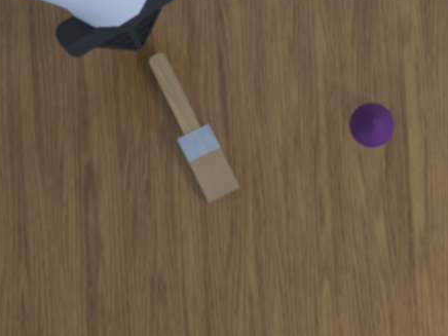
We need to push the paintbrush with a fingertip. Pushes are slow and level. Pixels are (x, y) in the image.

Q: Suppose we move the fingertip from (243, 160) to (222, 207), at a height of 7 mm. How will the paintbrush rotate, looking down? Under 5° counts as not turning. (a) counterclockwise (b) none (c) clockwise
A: c
